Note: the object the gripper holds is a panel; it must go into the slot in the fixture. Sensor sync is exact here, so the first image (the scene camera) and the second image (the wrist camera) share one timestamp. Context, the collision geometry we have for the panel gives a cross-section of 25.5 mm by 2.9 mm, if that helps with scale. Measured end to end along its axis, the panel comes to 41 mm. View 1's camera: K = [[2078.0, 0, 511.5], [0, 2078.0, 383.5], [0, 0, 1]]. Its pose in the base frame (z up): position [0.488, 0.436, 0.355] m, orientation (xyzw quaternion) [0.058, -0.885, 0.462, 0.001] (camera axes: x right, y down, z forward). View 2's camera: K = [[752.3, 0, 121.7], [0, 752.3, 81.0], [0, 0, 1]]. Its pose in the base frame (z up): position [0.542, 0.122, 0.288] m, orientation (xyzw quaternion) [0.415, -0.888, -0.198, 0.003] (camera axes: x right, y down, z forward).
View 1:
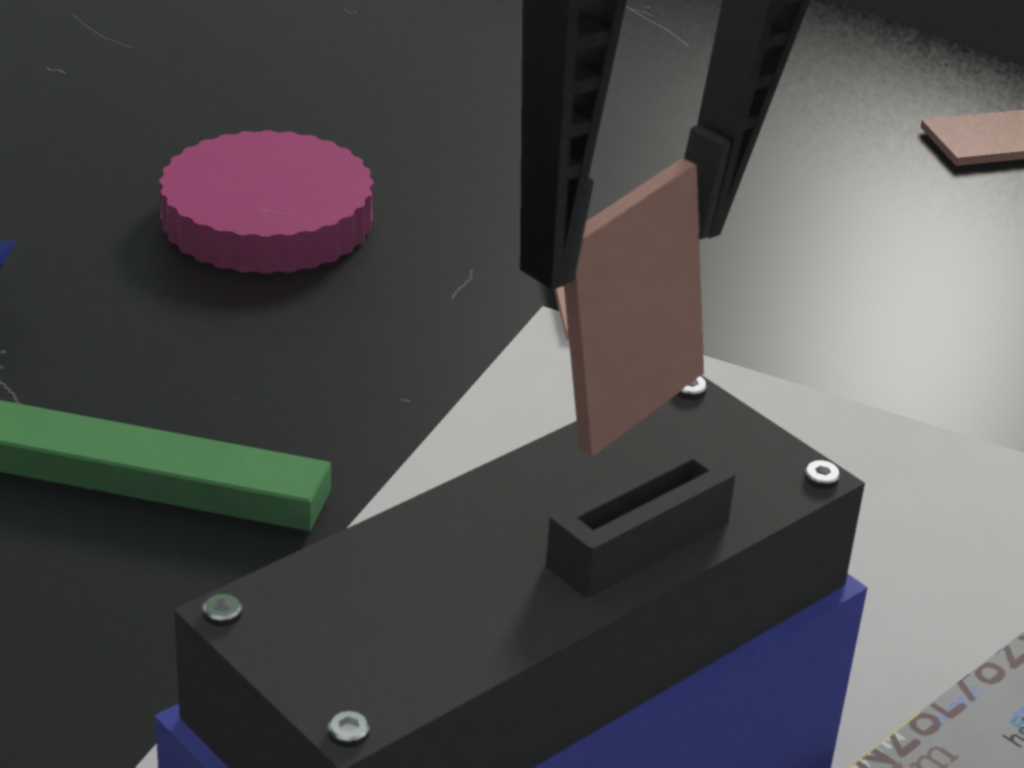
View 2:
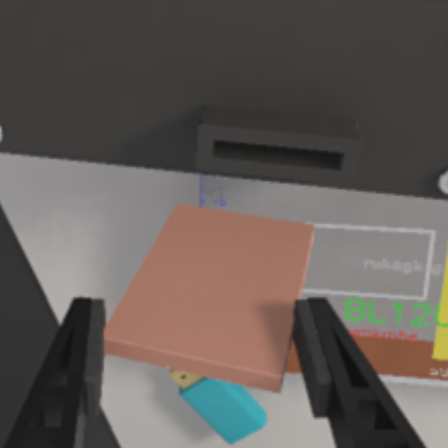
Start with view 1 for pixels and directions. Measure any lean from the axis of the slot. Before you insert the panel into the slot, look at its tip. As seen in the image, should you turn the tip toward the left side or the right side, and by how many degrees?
The left side, 8 degrees

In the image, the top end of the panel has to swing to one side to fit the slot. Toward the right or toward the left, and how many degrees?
Toward the right, 8°

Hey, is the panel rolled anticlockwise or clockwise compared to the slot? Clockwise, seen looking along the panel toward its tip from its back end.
Anticlockwise

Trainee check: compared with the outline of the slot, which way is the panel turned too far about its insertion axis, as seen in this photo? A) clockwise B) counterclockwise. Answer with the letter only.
B

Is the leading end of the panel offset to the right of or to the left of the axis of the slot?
Left

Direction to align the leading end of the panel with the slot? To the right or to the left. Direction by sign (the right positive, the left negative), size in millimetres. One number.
1.8

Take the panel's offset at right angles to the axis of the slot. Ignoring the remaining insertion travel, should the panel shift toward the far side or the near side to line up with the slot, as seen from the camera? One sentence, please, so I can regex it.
It should shift toward the far side.

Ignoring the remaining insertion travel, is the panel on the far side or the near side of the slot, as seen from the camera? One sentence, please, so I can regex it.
It is on the near side.

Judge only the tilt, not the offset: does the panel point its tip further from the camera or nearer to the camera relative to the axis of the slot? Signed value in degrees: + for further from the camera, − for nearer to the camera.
7

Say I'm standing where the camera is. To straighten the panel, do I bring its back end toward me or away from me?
Away
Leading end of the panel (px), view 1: x=642, y=411
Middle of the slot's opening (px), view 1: x=644, y=493
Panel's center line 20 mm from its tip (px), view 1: x=636, y=313
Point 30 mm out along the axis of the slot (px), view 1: x=662, y=344
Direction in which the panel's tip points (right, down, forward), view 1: [0.09, 0.75, 0.66]
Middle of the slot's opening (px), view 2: x=277, y=155
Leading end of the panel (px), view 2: x=243, y=220
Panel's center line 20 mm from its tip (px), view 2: x=220, y=280
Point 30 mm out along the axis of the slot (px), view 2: x=282, y=232
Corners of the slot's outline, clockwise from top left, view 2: x=213, y=139, x=344, y=152, x=341, y=170, x=212, y=157
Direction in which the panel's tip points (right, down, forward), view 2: [0.33, -0.32, 0.89]
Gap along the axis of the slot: 21.7 mm
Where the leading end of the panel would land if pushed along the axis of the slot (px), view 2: x=244, y=166
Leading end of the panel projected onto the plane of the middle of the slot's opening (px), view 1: x=630, y=518
